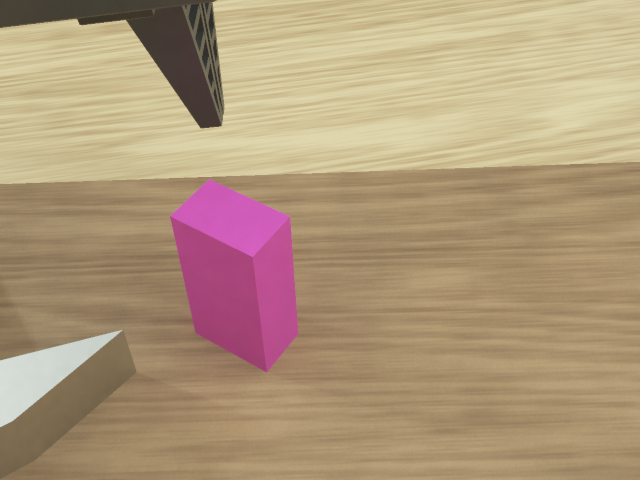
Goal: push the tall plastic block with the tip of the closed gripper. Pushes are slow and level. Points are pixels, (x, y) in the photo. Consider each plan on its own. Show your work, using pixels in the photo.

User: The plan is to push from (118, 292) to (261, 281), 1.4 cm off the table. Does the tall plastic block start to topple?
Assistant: Center of mass: (239, 279)
The push is 1.4 cm up, and the edge of the base is 1.8 cm past the center of mass.
Tipping takes table friction over about 1.3, and most tables have less.
Answer: No.

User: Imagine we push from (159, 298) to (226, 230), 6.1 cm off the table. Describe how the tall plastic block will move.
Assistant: Center of mass: (239, 279)
The push is 6.1 cm up, and the edge of the base is 1.1 cm past the center of mass.
Tipping takes table friction over about 0.2, and most tables have more.
Answer: It starts to tip over.
